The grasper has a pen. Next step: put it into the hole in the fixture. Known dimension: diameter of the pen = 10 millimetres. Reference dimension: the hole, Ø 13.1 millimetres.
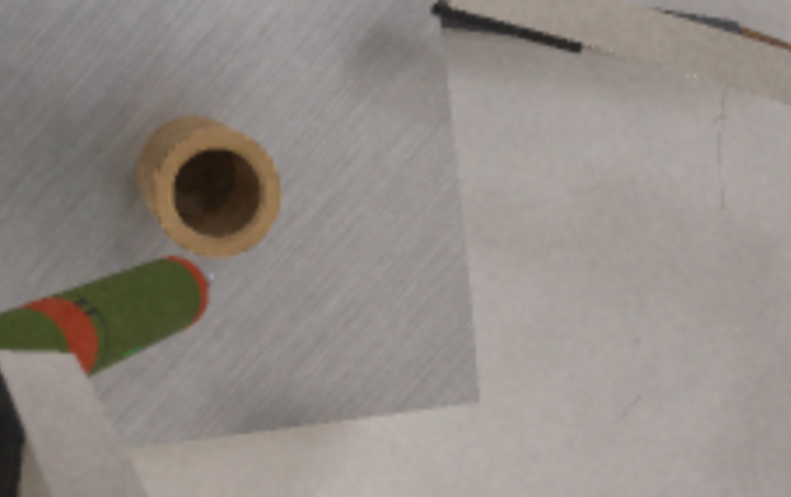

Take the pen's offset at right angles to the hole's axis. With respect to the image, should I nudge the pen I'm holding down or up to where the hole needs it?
up

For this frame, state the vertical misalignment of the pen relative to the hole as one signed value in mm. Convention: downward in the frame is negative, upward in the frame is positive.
-12 mm

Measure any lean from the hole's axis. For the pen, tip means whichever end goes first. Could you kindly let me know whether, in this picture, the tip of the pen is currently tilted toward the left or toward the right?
The tip is tilted toward the right.

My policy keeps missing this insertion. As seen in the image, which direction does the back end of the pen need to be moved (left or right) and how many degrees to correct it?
Right, 20 degrees

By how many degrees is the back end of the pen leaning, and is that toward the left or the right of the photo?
20°, toward the left.
